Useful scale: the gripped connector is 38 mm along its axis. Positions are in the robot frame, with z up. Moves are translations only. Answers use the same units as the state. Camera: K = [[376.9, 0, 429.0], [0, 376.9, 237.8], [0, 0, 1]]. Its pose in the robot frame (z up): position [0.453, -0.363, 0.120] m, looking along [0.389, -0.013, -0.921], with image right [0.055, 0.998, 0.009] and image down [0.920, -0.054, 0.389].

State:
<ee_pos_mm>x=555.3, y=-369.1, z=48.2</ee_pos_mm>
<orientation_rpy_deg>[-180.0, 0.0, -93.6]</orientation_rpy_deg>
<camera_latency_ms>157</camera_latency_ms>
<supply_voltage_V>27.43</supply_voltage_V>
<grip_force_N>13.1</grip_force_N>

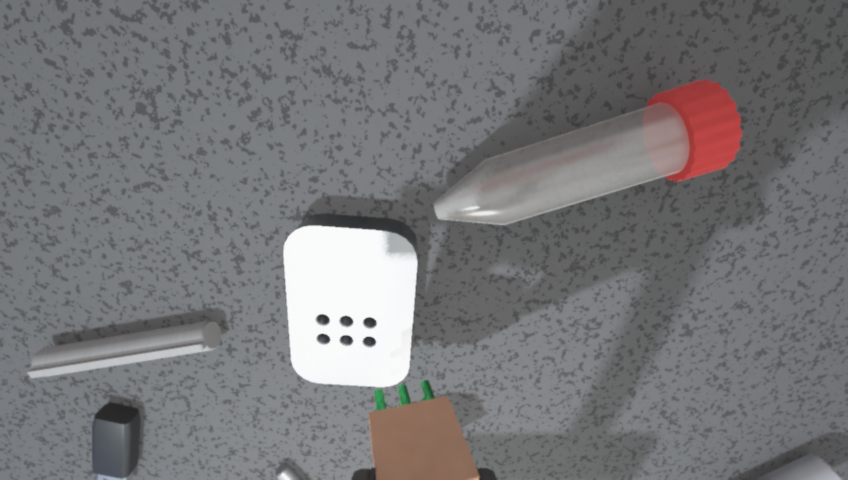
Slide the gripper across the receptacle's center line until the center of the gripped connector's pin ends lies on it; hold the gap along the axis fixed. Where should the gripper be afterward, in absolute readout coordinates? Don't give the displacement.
x=534.2, y=-387.3, z=48.2
